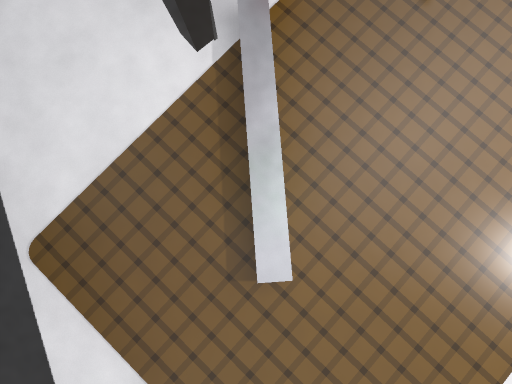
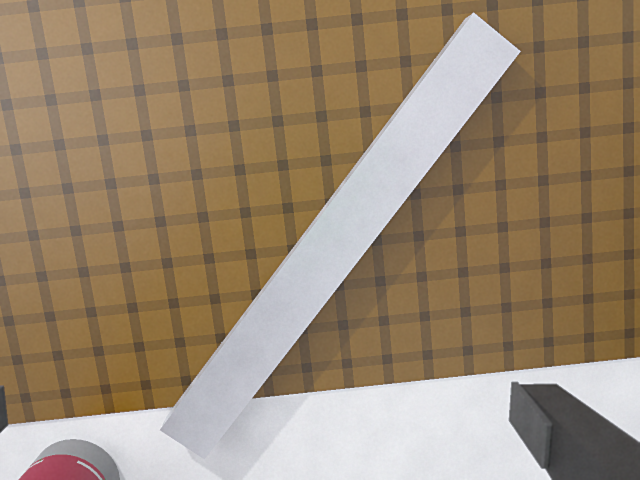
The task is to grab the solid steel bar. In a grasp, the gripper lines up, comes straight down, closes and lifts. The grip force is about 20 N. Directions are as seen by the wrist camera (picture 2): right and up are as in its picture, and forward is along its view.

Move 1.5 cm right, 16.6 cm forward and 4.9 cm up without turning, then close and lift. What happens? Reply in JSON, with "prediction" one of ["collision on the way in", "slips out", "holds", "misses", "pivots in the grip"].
{"prediction": "pivots in the grip"}
